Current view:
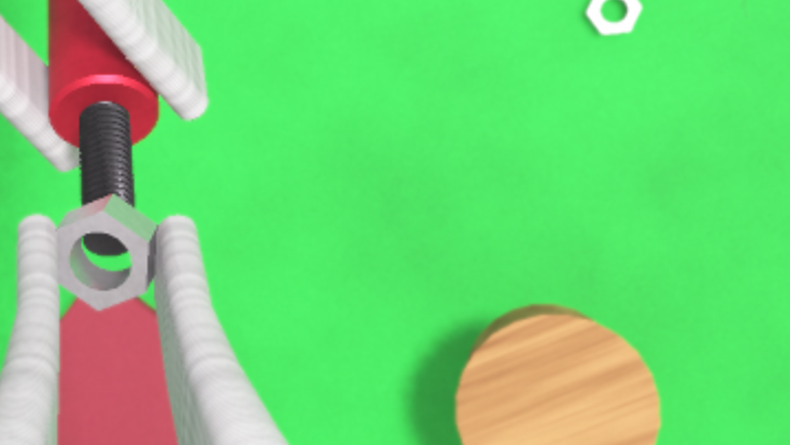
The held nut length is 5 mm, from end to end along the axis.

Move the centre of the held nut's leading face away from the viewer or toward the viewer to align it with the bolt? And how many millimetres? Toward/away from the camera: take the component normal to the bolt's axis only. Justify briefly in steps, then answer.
Leading end at (111, 242), bolt at (109, 240)
Gap along the axis ≈ 2.9 mm
Pushed straight on, it lands at (110, 220)
Its miss has a component of 20.1 px toward the viewer
Scale that way ≈ 6.07 px/mm
Offset = 20.1 / 6.07 = 3.3 mm
Answer: 3.3 mm away
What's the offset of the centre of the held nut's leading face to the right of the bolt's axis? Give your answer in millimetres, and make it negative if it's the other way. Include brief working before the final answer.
Leading end at (111, 242), bolt at (109, 240)
Gap along the axis ≈ 2.9 mm
Pushed straight on, it lands at (110, 220)
Its miss has a component of 1.6 px to the right
Scale that way ≈ 9.5 px/mm
Offset = 1.6 / 9.5 = 0.2 mm
Answer: 0.2
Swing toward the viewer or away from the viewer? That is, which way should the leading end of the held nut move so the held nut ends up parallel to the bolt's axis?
Toward
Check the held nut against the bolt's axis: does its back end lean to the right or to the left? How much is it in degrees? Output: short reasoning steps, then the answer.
Leading end at (111, 242)
10 mm back along its center line: (89, 281)
If it were straight, that would be at (114, 319)
The difference has a component of 23.8 px to the left
At about 10.13 px/mm, that's 23.8 / 10.13 = 2.3 mm
Its back end leans asin(2.3 / 10) = 13° that way, so its leading end points to the right
Answer: 13 deg left
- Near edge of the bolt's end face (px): (108, 223)
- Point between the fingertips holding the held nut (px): (104, 255)
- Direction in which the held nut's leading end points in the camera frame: [0.27, -0.35, 0.90]
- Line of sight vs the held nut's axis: 26 deg
